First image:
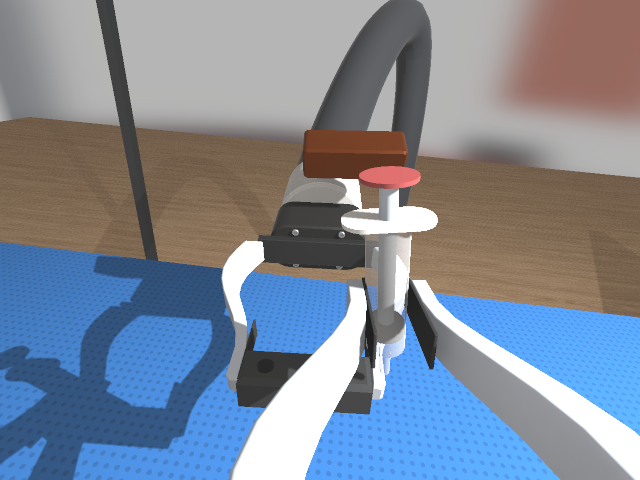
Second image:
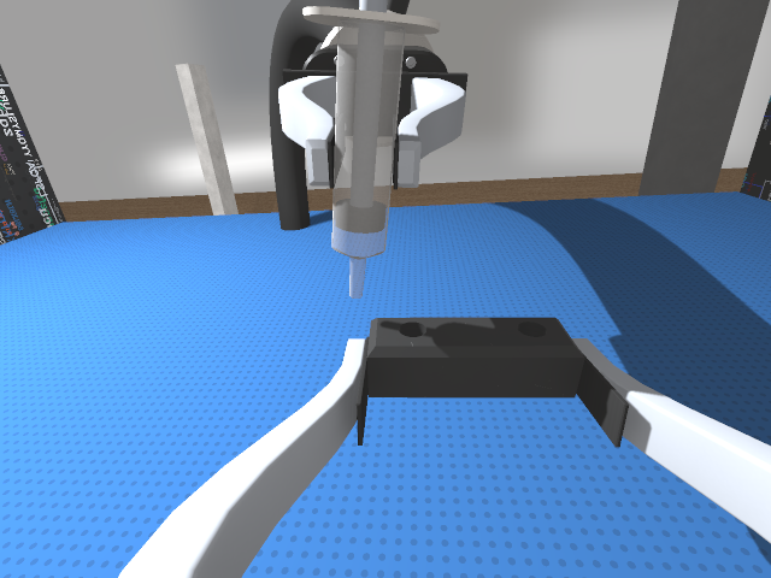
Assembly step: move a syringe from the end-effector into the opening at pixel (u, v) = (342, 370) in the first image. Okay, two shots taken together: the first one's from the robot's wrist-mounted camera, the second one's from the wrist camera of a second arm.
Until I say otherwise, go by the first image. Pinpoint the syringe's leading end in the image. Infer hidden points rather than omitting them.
[384, 371]
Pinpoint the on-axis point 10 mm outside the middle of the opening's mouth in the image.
[344, 354]
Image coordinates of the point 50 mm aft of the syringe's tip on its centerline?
[386, 276]
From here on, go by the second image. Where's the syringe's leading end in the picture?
[355, 295]
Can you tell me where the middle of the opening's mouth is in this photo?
[412, 329]
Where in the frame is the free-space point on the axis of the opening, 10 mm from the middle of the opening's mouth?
[413, 300]
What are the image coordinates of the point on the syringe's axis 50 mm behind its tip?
[365, 126]
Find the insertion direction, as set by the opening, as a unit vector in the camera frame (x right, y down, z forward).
[0.02, 0.89, 0.45]
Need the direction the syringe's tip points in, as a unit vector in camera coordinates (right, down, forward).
[-0.09, 0.89, 0.44]
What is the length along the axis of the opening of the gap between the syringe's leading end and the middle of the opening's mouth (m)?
0.0083 m
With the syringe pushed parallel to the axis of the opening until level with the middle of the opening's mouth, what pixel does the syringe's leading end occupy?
[357, 318]
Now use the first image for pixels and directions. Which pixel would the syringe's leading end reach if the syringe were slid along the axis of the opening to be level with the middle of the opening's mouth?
[382, 384]
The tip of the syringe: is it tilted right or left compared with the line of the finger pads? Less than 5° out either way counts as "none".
none
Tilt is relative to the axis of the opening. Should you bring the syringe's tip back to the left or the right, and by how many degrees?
The left, 5.7°
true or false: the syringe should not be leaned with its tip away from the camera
true
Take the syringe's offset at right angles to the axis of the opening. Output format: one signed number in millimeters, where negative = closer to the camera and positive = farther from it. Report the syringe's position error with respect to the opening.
-3.6
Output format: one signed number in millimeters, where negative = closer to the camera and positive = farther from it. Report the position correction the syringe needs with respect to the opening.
3.6
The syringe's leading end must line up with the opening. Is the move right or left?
left
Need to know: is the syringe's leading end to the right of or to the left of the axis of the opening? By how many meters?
right, 0.0186 m
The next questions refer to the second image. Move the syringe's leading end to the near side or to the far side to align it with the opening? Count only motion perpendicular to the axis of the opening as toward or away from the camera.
near side
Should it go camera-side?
Yes.
